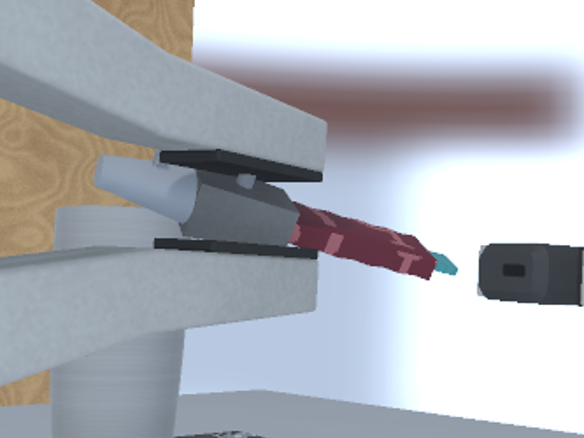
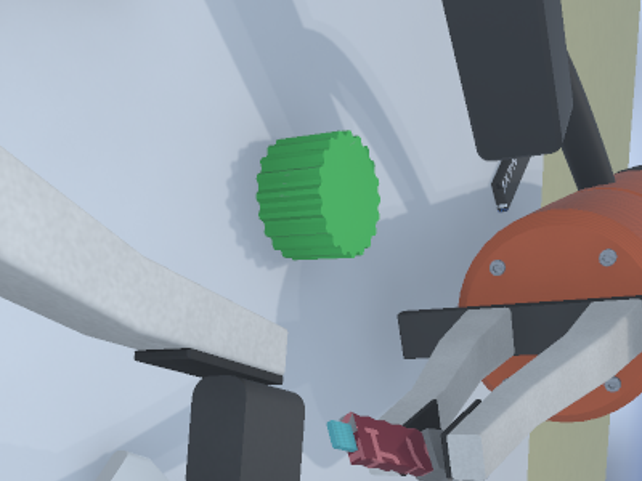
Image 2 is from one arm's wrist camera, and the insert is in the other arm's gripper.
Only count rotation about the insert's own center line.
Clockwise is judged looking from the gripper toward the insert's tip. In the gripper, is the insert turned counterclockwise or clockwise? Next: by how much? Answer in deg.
clockwise, 25.1°
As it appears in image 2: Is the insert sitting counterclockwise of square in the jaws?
yes
